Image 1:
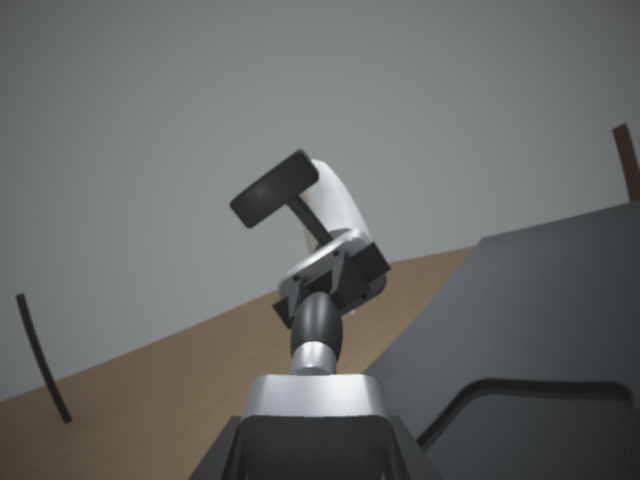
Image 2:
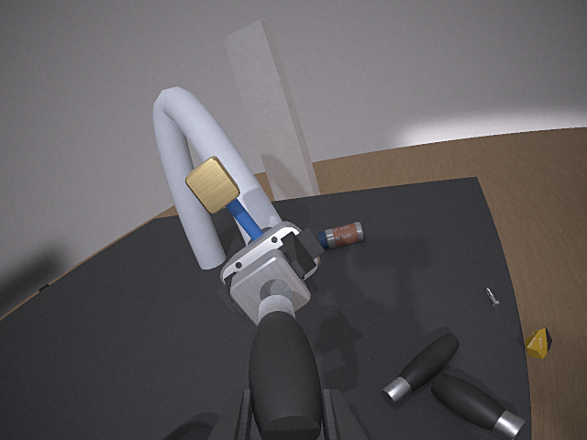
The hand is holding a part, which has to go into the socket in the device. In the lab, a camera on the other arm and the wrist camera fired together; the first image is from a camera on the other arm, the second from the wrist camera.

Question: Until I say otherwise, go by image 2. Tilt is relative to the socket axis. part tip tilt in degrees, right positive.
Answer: 3
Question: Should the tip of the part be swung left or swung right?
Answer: It should be swung left.
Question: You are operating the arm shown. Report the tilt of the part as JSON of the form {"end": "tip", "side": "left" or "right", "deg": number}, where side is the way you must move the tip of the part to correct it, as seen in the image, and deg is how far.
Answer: {"end": "tip", "side": "left", "deg": 3}
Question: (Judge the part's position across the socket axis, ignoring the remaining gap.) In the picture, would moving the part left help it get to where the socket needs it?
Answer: No
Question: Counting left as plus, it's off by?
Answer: 2 mm
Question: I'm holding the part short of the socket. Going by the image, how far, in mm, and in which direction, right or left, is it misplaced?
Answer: 2 mm, left
